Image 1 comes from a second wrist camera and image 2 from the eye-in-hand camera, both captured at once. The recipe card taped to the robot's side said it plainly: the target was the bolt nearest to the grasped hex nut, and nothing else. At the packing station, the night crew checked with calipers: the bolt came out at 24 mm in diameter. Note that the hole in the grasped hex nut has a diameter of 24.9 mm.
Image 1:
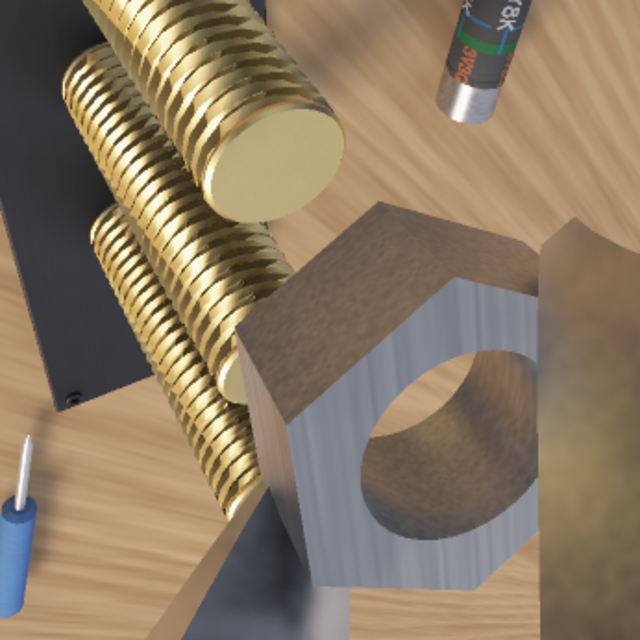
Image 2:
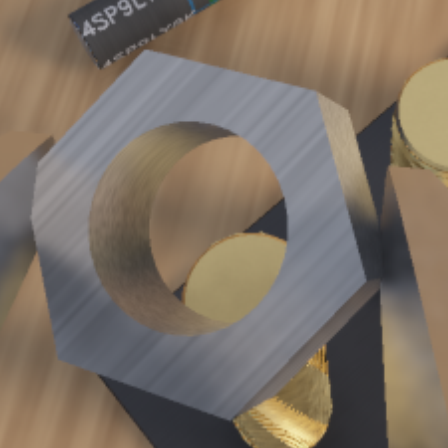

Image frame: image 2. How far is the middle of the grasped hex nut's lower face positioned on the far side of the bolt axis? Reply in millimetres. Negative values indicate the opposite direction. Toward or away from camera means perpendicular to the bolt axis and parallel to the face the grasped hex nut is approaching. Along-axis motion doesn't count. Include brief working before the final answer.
Image 2: leading end at (235, 228), bolt at (249, 297)
Image 1: leading end at (393, 354), bolt at (279, 167)
Let g be the gap along the axis, d the offset away from image 2's camera, and s the offset to the right in image 2
s ≈ 0.8 mm
In image 2 it looks 9.4 mm out along the axis: 0.29 g + 0.96 d - 0.01 s = 9.4
In image 1 it looks 27.7 mm out along the axis: 0.76 g + 0.49 d + 0.43 s = 27.7
Solving: g = 36.9 mm, d = -1.3 mm
=> -1.3
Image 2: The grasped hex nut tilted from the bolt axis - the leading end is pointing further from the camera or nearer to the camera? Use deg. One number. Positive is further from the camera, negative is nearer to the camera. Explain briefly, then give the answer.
Leading end at (235, 228)
20 mm back along its center line: (186, 226)
If it were straight, that would be at (218, 170)
The difference has a component of 39.6 px nearer to the camera
At about 7.84 px/mm, that's 39.6 / 7.84 = 5.1 mm
Its tail end leans asin(5.1 / 20) = 15° that way, so its leading end points further from the camera
=> 15
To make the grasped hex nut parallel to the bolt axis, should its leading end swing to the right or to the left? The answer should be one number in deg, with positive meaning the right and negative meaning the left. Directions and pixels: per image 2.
-16
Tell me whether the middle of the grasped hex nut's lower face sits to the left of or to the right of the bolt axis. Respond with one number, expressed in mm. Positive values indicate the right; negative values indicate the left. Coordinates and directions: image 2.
0.8
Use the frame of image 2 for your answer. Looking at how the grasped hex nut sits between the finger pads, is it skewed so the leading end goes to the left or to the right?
Right
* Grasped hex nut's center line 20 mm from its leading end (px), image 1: (463, 445)
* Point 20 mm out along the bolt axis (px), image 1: (342, 258)
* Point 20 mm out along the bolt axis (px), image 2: (238, 259)
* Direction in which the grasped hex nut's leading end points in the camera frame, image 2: [0.28, 0.18, 0.94]
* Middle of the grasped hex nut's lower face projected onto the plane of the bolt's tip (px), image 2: (257, 305)
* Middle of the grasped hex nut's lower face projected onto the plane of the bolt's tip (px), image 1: (268, 171)
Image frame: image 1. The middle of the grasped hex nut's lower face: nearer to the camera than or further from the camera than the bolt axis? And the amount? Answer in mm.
Nearer, 0.7 mm
